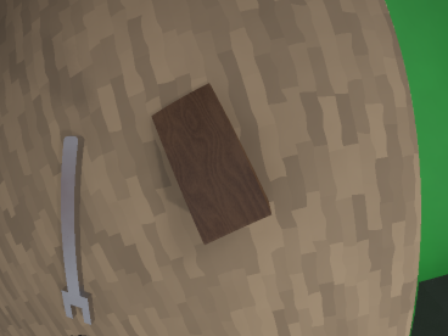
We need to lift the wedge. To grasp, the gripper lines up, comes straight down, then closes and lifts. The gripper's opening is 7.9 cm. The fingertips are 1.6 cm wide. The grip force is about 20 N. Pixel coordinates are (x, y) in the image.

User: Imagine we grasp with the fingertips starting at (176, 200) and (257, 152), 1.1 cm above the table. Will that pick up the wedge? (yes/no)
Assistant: yes
